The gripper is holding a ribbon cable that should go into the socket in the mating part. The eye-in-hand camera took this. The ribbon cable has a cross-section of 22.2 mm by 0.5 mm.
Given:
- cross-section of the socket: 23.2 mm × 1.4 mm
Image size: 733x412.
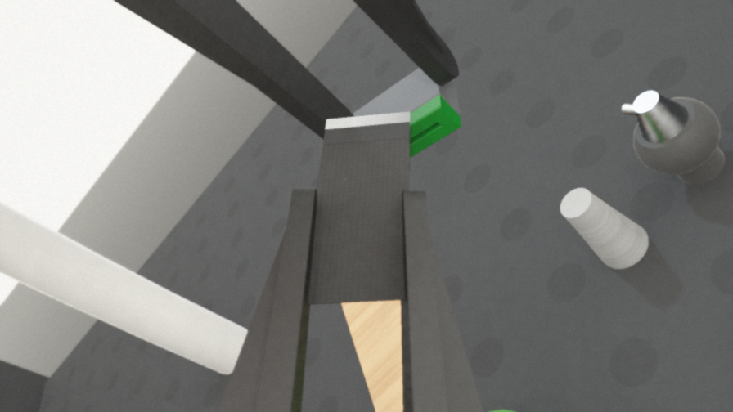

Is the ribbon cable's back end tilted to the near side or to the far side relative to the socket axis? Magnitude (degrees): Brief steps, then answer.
If it were straight, the ribbon cable would be seen about 38° from end-on
It's seen about 40° from end-on
Its back end leans 40 - 38 = 2° to the far side, so its tip points to the near side
Final answer: 2° to the far side

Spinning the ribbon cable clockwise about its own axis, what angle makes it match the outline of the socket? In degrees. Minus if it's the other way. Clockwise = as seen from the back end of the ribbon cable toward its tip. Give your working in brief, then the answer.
Across its tip, its midline runs from [328, 119] to [408, 112]
Matched to the socket, that would run from [338, 135] to [399, 96]
So it's rolled about 31° clockwise
Final answer: -31

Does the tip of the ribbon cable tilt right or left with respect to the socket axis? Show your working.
Tip at [368, 116]
50 mm back along its center line: [355, 269]
If it were straight, that would be at [364, 264]
The difference has a component of 9.9 px left
At about 4.75 px/mm, that's 9.9 / 4.75 = 2.1 mm
Its back end leans asin(2.1 / 50) = 2° that way, so its tip points right
Final answer: right

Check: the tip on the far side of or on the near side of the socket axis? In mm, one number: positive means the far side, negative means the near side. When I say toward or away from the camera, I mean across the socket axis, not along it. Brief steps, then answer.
Tip at [368, 116], socket at [405, 145]
Gap along the axis ≈ 0.7 mm
Pushed straight in, it lands at [368, 114]
Its miss has a component of 31.7 px to the near side
Scale that way ≈ 2.88 px/mm
Offset = 31.7 / 2.88 = 11.0 mm
Final answer: -11.0

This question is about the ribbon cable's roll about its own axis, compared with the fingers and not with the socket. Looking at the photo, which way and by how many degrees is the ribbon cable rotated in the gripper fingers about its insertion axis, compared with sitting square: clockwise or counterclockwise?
counterclockwise, 11°

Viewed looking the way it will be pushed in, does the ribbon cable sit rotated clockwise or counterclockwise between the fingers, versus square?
counterclockwise

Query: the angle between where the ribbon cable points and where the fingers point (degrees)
3

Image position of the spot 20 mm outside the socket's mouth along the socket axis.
[407, 197]

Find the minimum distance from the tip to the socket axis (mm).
14.8
